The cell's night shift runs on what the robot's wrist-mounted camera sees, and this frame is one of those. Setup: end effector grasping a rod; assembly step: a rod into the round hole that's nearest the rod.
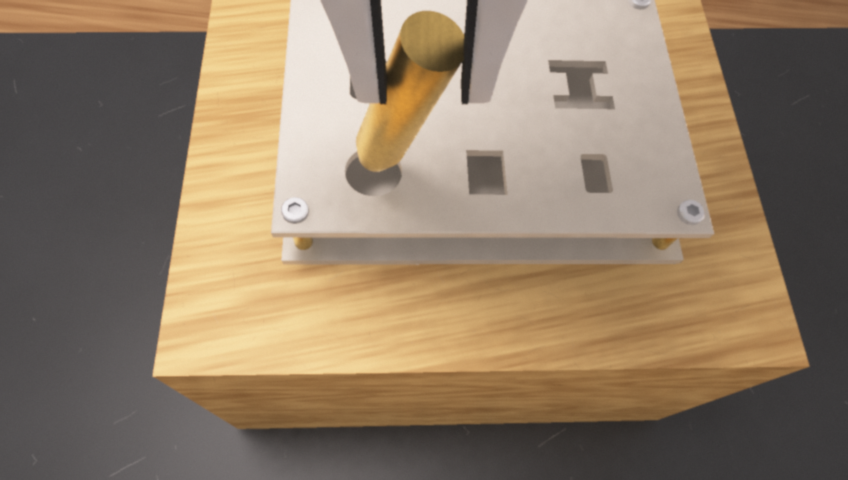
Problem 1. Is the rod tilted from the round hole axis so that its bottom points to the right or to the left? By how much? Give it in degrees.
left, 12°
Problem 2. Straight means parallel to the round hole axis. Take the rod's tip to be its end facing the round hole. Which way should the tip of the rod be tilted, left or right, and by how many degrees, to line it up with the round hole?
Right, 12 degrees
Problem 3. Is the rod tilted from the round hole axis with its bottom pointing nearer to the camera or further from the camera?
further
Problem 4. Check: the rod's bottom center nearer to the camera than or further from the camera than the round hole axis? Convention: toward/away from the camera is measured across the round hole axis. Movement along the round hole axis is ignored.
nearer
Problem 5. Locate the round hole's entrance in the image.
(373, 171)
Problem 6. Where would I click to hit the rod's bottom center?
(374, 156)
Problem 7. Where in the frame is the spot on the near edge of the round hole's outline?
(374, 196)
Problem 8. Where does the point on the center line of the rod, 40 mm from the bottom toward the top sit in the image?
(420, 66)
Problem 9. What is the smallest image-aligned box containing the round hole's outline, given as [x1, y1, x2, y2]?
[344, 147, 402, 196]
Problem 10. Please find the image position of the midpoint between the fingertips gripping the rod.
(424, 93)
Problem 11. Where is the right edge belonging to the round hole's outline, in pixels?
(402, 170)
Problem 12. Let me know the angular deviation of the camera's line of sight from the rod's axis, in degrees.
27°
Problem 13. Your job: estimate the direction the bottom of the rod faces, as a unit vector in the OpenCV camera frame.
[-0.28, 0.28, 0.92]
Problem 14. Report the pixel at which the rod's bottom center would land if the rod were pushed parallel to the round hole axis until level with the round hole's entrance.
(374, 174)
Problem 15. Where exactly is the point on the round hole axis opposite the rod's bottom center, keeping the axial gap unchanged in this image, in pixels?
(373, 152)
